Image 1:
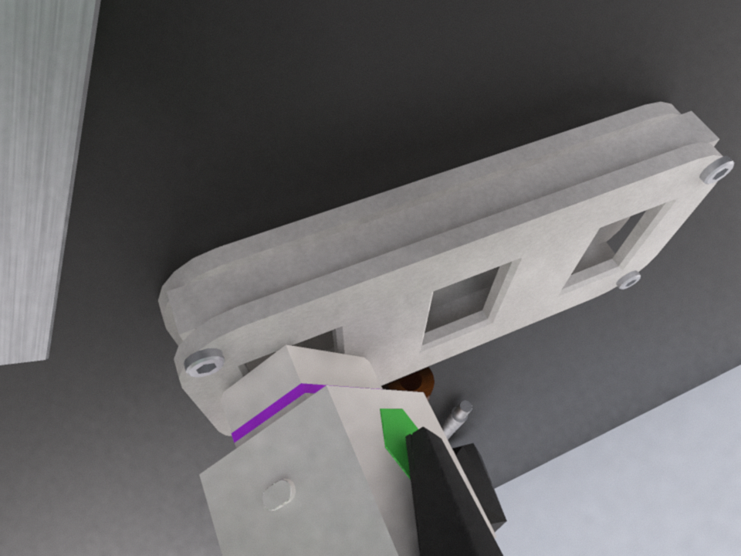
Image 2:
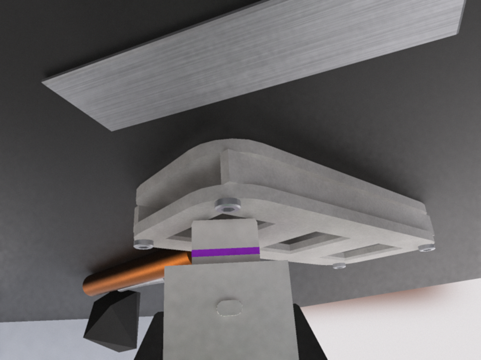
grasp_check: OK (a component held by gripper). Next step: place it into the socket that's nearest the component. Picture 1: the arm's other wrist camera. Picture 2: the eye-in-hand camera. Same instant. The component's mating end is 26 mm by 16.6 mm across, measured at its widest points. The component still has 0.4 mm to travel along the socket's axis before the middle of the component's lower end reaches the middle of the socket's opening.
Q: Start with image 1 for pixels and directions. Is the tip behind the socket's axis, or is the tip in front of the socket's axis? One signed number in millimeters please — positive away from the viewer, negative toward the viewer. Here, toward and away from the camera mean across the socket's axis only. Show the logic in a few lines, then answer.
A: Image 1: tip at (298, 373), socket at (299, 375)
Image 2: tip at (222, 231), socket at (218, 231)
Let g be the gap along the axis, d the offset away from image 1's camera, and s the offset to the right in image 1
s ≈ -0.1 mm
In image 1 it looks -0.3 mm out along the axis: 0.93 g + 0.37 d = -0.3
In image 2 it looks 1.1 mm across the axis (right is positive): -0.58 d + 0.81 s = 1.1
Solving: g = 0.5 mm, d = -2.0 mm
=> -2.0
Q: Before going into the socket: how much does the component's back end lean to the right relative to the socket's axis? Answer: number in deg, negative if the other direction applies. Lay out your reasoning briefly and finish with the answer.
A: Tip at (298, 373)
30 mm back along its center line: (362, 531)
If it were straight, that would be at (359, 532)
The difference has a component of 2.7 px to the right
At about 6.16 px/mm, that's 2.7 / 6.16 = 0.4 mm
Its back end leans asin(0.4 / 30) = 1° that way, so its tip points to the left
=> 1
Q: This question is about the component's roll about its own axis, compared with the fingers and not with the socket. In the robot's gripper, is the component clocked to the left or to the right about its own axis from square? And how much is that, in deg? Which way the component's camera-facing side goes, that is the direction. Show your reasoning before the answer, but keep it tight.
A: Across its tip, its midline runs from (269, 394) to (328, 351)
Square in the fingers, that would run from (271, 394) to (326, 351)
So it's rolled about 4° to the right
=> Right, 4°
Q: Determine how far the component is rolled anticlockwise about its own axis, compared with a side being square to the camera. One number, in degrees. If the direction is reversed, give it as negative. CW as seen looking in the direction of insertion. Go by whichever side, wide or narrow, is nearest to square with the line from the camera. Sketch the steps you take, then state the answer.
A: Across its tip, its midline runs from (269, 394) to (328, 351)
Square to the camera, that would run from (259, 390) to (336, 357)
So it's rolled about 33° anticlockwise
=> 33
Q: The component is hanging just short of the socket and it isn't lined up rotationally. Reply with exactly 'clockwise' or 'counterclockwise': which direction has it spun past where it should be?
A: counterclockwise
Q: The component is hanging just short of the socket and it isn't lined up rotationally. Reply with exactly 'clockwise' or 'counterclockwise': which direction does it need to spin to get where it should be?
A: clockwise
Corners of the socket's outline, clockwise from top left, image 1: (244, 366), (337, 330), (342, 382), (267, 412)
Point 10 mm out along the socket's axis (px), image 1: (317, 422)
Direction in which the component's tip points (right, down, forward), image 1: [-0.41, -0.80, 0.45]
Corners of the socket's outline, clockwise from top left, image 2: (170, 238), (223, 215), (271, 224), (215, 244)
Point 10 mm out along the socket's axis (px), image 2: (219, 266)
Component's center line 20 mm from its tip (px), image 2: (225, 304)
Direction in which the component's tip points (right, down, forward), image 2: [-0.06, -0.93, 0.37]
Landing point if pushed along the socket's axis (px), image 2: (222, 229)
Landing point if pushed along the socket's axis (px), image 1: (297, 371)
